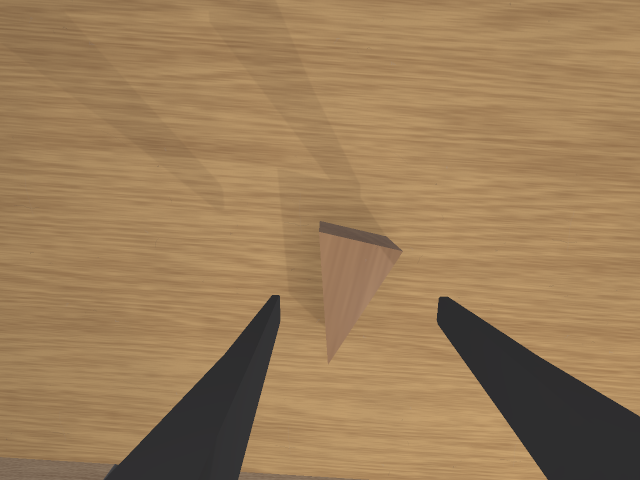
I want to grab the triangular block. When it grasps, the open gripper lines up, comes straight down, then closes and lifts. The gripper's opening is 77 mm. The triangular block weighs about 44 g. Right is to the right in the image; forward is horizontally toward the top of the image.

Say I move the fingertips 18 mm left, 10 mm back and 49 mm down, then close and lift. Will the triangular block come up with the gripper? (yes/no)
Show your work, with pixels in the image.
Open fingertips: (264, 288) and (380, 289)
Their height above the table: 12 mm
Way in: clear.
The fingers overlap it by 30 mm from their tips.
Width at the pads: 26 mm
Once gripped, the pads press on it about 15° from head-on.
Weight: about 44 g
Center of mass: (346, 273), 14 mm horizontally from the middle of where it's gripped
The pads can hold that.
Answer: yes

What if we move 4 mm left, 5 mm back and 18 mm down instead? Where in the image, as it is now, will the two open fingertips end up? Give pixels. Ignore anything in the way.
(278, 302) and (417, 303)

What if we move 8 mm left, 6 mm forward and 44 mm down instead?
(277, 269) and (398, 270)

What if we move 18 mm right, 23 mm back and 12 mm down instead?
(318, 337) and (459, 338)
